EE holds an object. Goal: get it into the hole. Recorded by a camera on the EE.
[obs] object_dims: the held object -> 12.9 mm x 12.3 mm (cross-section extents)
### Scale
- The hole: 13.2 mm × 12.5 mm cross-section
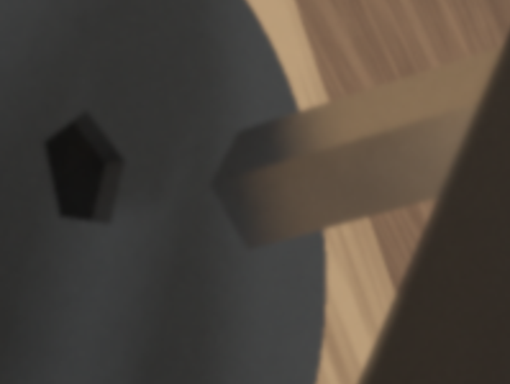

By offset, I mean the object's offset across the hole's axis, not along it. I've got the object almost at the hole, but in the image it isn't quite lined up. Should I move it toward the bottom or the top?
top

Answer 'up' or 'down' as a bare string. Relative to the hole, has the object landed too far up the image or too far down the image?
down

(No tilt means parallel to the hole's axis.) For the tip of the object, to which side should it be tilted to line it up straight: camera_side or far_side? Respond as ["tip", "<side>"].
["tip", "camera_side"]

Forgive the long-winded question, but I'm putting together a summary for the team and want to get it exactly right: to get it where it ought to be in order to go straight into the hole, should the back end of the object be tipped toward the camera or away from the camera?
Away

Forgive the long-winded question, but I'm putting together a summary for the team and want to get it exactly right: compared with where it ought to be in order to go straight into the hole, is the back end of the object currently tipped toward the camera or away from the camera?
Toward

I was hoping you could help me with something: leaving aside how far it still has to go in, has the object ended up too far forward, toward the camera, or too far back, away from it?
forward

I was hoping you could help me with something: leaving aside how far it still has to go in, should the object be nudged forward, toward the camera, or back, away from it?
back

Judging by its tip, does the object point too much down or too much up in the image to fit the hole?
down

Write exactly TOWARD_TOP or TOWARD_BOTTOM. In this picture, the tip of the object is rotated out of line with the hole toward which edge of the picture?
TOWARD_BOTTOM

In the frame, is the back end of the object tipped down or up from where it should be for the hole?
up

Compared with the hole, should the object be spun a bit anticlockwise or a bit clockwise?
clockwise

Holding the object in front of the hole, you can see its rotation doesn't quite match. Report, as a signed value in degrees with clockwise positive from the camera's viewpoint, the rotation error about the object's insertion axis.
-16 degrees
